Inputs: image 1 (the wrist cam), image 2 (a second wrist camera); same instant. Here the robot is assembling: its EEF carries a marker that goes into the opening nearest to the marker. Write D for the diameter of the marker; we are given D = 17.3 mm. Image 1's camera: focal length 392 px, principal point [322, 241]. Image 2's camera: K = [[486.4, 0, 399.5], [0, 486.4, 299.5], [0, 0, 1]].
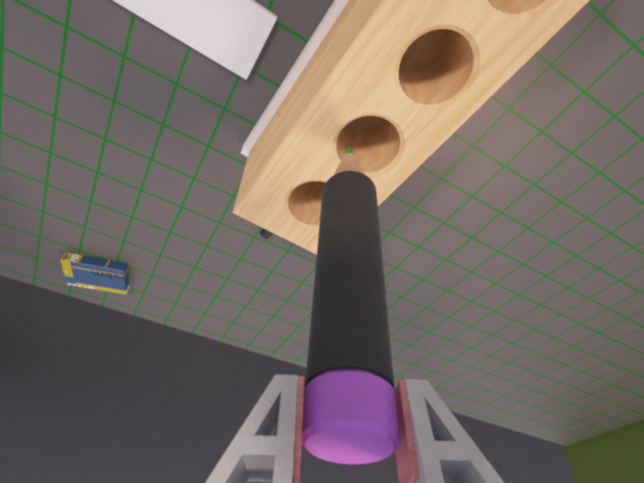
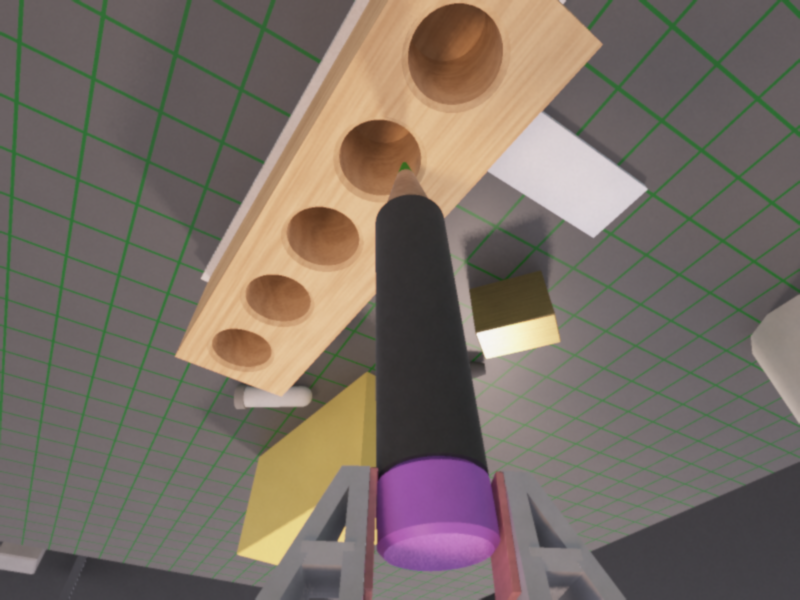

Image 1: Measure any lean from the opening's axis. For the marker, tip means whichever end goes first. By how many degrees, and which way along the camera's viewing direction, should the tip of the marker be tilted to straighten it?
2.1° toward the camera
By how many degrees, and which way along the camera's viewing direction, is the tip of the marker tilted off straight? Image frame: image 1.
2.1° away from the camera
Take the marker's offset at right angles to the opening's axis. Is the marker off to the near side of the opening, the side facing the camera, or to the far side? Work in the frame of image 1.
near
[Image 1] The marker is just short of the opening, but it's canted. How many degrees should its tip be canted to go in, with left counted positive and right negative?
+2.1°
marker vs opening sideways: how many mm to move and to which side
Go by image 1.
7.1 mm, right
